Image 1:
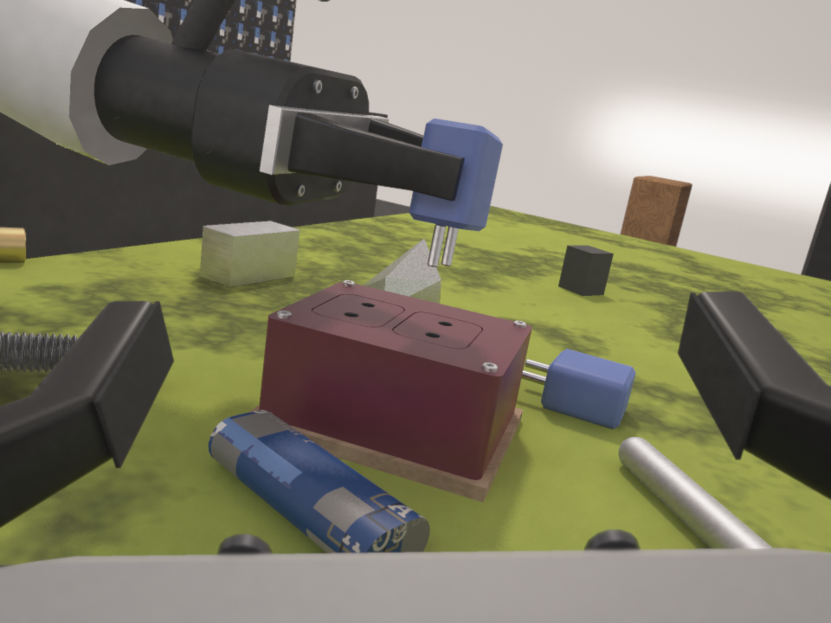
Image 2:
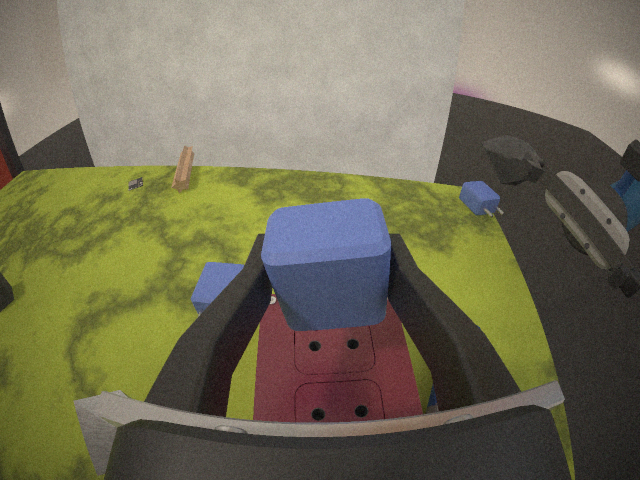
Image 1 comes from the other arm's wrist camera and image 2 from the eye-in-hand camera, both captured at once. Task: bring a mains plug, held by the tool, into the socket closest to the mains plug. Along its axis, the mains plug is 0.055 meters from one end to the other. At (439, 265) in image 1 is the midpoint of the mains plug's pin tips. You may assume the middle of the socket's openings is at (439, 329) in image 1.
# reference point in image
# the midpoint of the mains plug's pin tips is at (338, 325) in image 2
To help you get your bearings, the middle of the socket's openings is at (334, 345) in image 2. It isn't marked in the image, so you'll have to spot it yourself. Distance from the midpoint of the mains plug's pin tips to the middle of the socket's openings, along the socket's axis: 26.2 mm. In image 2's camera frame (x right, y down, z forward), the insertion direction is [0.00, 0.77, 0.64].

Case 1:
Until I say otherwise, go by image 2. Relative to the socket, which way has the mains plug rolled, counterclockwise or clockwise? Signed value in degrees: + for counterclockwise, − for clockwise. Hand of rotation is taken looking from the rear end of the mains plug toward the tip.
-2
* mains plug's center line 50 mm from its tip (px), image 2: (325, 237)
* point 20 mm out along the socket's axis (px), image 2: (336, 324)
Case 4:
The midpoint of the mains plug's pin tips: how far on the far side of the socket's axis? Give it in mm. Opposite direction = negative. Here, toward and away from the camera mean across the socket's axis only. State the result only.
-4
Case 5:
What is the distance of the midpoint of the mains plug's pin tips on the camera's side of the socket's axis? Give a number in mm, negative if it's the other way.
+4
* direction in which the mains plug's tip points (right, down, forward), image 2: [0.14, 0.76, 0.64]
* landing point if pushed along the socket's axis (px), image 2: (335, 352)
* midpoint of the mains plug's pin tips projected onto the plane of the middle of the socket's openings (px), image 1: (429, 326)
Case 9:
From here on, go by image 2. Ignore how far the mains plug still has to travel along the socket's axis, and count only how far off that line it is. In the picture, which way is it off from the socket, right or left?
right
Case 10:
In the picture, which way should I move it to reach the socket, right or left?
left
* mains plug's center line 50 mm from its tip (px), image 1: (464, 141)
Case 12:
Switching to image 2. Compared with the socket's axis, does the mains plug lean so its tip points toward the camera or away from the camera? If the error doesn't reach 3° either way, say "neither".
neither
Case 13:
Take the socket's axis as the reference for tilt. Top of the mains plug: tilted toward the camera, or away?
Toward
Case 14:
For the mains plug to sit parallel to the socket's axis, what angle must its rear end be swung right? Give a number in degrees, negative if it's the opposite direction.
+8
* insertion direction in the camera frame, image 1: [-0.15, 0.95, 0.28]
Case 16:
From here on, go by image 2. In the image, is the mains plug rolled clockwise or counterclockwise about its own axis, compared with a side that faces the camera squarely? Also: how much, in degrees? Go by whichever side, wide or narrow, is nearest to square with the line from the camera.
clockwise, 4°
